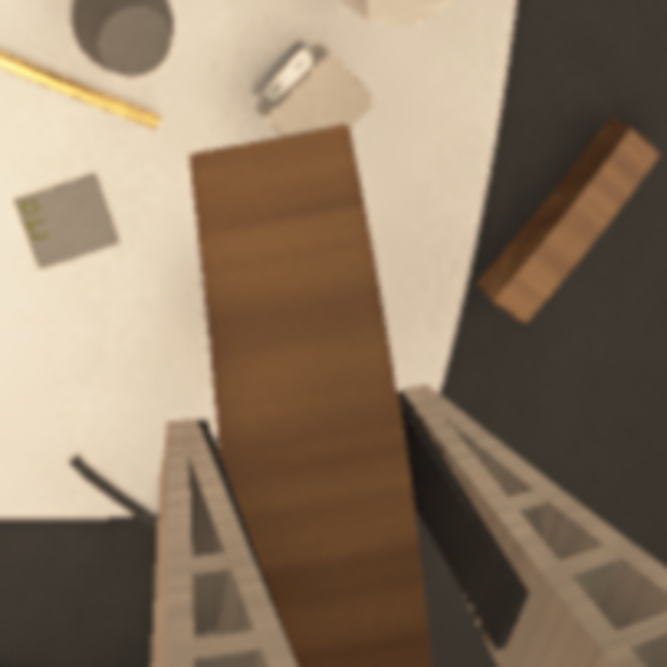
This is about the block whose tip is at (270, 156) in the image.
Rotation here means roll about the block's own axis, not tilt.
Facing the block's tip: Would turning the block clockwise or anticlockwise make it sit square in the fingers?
anticlockwise

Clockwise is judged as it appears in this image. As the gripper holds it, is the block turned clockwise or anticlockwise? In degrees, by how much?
anticlockwise, 17 degrees

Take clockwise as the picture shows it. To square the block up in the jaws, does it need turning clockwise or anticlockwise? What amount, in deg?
clockwise, 17 degrees
